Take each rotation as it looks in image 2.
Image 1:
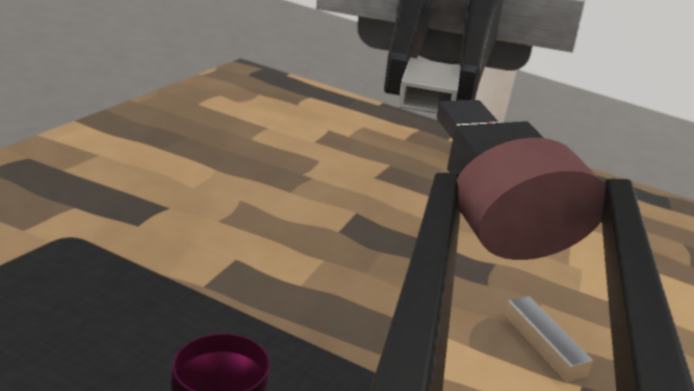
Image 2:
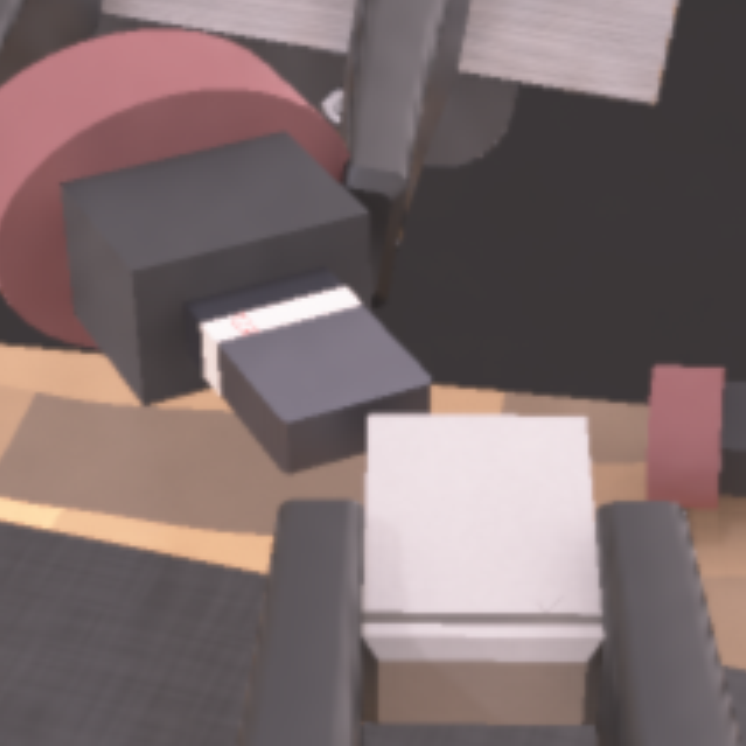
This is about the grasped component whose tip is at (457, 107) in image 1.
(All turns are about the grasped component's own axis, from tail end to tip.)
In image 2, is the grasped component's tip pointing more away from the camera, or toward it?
toward
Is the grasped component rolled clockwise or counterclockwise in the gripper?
counterclockwise
